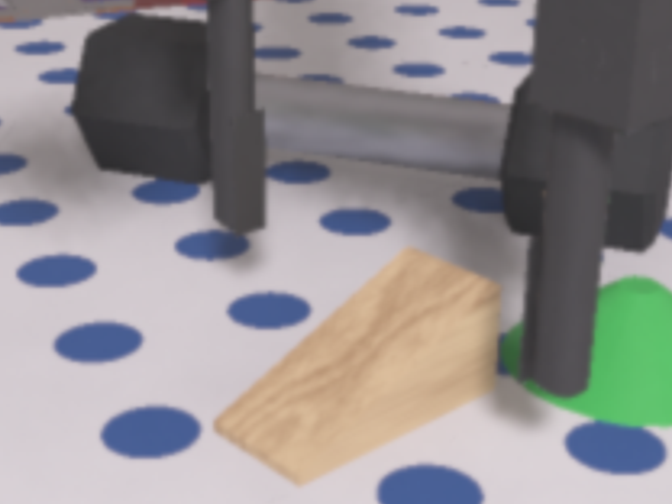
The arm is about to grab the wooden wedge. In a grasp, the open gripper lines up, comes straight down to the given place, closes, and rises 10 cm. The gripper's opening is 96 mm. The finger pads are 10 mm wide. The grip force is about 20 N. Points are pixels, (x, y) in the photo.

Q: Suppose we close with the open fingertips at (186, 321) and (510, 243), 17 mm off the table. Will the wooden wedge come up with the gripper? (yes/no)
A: no
